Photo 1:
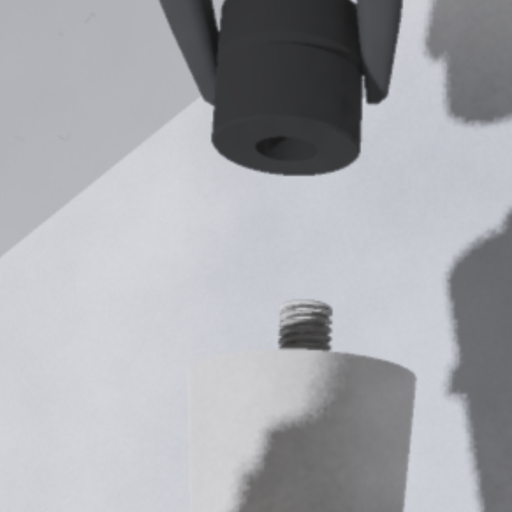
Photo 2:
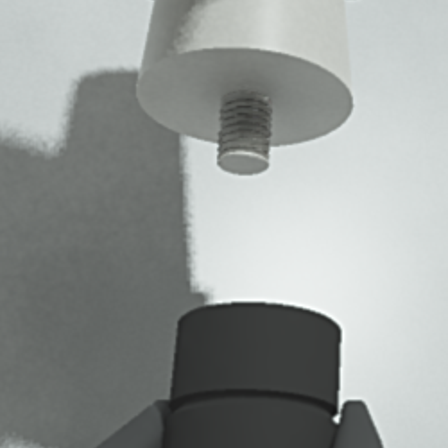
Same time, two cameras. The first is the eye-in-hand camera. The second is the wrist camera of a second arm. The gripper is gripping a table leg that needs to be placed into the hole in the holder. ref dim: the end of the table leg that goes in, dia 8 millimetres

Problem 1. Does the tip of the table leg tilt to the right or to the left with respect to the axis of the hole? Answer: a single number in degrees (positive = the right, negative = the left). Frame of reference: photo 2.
1
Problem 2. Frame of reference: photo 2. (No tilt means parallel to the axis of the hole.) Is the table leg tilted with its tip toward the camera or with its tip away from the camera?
It's tilted 2° with its tip away from the camera.
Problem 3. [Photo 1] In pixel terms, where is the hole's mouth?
[286, 149]
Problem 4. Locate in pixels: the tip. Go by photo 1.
[306, 306]
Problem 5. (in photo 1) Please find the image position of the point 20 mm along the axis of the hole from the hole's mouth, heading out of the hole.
[279, 274]
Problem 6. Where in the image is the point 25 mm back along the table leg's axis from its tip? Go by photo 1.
[299, 477]
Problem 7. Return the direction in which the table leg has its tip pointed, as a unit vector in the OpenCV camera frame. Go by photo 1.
[0.00, -0.96, 0.28]
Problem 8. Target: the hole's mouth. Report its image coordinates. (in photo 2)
[260, 326]
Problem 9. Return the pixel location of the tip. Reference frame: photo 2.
[243, 165]
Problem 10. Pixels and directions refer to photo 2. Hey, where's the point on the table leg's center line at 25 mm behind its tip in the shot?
[251, 21]
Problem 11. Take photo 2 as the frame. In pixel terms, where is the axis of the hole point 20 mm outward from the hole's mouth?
[270, 196]
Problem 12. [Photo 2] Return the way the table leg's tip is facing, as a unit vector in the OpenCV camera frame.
[0.02, 0.92, -0.38]
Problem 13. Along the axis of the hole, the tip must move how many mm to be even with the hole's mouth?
24.9 mm
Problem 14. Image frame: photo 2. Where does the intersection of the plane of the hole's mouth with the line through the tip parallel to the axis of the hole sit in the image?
[229, 326]
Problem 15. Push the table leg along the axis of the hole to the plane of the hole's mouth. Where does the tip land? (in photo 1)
[314, 148]
